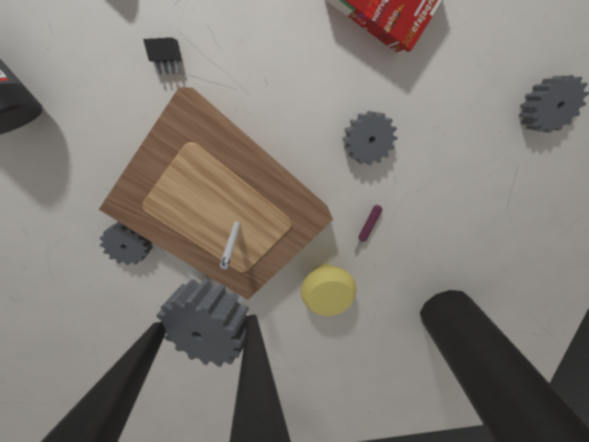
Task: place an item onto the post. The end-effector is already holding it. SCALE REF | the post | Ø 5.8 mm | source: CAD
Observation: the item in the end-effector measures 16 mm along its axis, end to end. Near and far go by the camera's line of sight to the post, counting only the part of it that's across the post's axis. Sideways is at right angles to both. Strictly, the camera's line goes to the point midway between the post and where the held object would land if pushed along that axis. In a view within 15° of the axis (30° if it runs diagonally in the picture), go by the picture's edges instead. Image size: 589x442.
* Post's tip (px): (224, 266)
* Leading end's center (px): (214, 311)
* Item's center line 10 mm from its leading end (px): (203, 326)
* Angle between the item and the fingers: 18°
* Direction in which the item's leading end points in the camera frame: [0.25, -0.46, 0.85]
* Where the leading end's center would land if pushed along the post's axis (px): (227, 265)
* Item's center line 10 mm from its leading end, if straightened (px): (209, 327)
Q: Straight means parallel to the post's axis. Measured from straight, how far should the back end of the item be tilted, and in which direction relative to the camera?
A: 8°, toward the camera
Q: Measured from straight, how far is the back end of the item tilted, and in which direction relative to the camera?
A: 8°, away from the camera
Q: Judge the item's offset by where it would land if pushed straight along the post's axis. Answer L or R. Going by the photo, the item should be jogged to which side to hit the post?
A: L
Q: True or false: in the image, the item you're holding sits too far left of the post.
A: False
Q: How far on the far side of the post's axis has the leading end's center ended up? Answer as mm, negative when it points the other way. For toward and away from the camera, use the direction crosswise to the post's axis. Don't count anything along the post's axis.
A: -2
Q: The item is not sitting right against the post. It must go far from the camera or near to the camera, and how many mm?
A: Far from the camera, by 2 mm.
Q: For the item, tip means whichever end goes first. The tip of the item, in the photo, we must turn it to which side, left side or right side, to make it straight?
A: left
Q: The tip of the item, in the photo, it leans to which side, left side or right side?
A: right
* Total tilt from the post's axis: 18°
